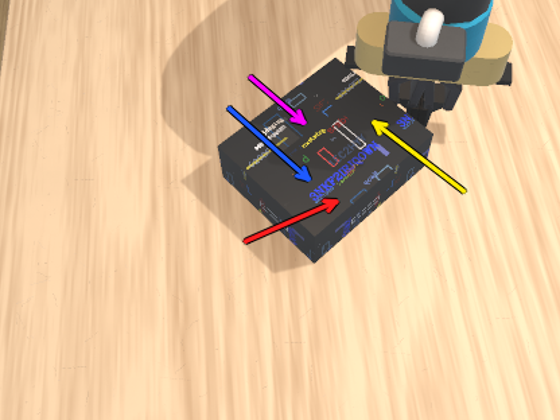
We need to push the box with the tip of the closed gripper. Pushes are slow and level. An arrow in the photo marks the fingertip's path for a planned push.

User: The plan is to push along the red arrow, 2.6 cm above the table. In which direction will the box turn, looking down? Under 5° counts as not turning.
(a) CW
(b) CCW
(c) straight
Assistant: b
